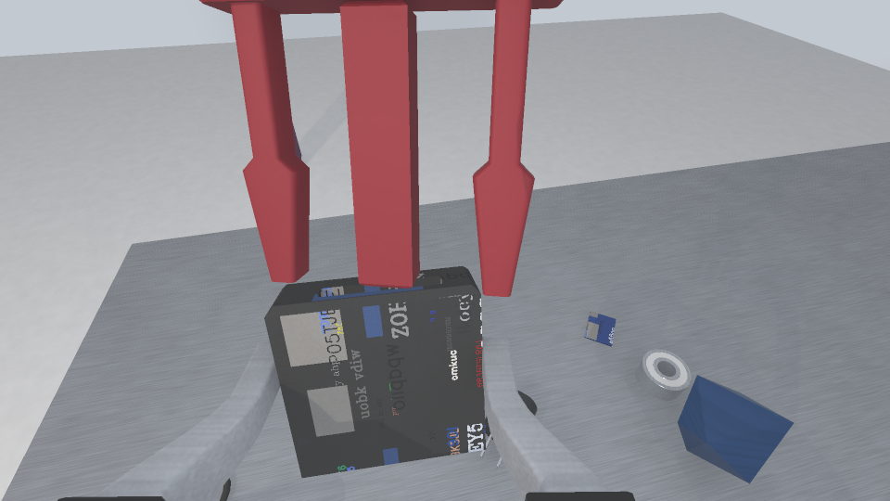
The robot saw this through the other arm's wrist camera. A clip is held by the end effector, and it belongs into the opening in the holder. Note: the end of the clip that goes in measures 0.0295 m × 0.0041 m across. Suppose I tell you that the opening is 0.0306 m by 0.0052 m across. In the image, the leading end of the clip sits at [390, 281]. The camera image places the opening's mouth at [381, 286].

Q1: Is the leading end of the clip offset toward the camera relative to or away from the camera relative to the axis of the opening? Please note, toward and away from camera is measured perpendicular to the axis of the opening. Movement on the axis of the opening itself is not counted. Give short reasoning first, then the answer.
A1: Leading end at [390, 281], opening at [381, 286]
Gap along the axis ≈ 22.4 mm
Pushed straight in, it lands at [408, 439]
Its miss has a component of 140.2 px toward the camera
Scale that way ≈ 2.76 px/mm
Offset = 140.2 / 2.76 = 50.8 mm
=> Toward
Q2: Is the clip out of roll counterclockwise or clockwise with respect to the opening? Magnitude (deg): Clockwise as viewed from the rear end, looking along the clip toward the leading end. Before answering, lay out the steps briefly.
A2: Across its leading end, its midline runs from [278, 274] to [510, 289]
Matched to the opening, that would run from [265, 287] to [505, 276]
So it's rolled about 15° clockwise
=> Clockwise, 15°
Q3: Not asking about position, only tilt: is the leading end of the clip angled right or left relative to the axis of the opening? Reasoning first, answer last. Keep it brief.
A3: Leading end at [390, 281]
20 mm back along its center line: [382, 88]
If it were straight, that would be at [368, 88]
The difference has a component of 14.1 px right
At about 10.63 px/mm, that's 14.1 / 10.63 = 1.3 mm
Its rear end leans asin(1.3 / 20) = 4° that way, so its leading end points left
=> Left
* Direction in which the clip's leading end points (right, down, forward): [-0.01, 0.94, 0.33]
